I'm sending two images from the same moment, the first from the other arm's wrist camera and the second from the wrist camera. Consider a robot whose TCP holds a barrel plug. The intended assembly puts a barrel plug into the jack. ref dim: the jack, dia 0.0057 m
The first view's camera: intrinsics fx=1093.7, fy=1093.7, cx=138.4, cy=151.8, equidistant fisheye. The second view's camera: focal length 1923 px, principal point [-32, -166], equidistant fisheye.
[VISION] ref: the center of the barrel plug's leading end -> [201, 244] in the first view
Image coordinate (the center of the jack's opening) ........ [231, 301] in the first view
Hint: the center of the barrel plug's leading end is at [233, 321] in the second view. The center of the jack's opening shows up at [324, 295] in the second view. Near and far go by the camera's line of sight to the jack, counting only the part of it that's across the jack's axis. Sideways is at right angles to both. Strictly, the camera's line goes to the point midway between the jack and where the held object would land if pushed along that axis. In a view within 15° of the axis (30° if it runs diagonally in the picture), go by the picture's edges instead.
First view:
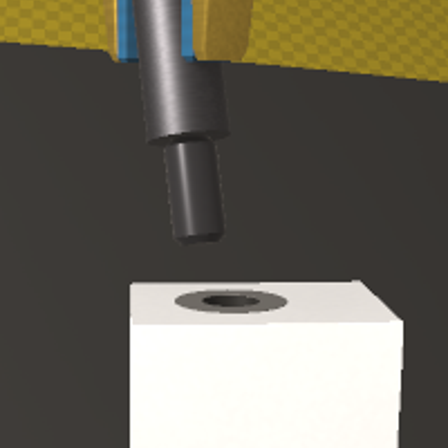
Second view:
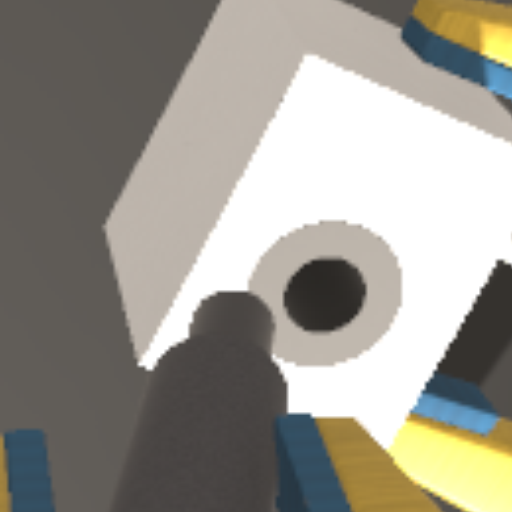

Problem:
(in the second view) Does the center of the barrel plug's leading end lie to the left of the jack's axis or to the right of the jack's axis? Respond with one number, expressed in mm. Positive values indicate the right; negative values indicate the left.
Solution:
-6.2
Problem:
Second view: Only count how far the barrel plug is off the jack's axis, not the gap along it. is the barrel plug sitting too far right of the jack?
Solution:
no
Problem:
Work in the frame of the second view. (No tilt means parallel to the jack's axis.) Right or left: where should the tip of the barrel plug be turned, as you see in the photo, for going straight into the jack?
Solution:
left
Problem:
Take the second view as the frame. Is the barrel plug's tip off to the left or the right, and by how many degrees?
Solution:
The right, 12.8°
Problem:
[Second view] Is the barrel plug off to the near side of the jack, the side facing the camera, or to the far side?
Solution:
near
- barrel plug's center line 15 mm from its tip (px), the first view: [185, 100]
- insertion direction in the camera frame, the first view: [0.00, 1.00, 0.07]
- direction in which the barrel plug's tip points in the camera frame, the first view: [0.10, 0.98, -0.15]
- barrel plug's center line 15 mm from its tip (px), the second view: [210, 429]
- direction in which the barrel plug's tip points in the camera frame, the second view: [0.22, -0.18, 0.96]
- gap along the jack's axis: 4.6 mm
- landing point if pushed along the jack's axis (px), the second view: [223, 293]
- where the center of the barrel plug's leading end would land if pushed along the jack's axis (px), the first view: [200, 288]
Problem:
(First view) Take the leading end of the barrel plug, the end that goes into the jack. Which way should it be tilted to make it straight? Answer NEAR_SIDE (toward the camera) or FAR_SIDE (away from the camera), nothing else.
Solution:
FAR_SIDE
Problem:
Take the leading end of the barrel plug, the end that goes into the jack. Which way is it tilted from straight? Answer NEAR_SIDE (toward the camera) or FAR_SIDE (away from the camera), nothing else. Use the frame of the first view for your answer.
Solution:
NEAR_SIDE
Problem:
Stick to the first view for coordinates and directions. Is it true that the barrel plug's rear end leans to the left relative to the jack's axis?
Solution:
yes
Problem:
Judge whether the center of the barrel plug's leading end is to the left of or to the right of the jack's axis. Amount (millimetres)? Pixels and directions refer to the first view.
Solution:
left, 3.1 mm
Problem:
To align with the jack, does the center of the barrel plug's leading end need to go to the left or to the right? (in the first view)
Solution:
right
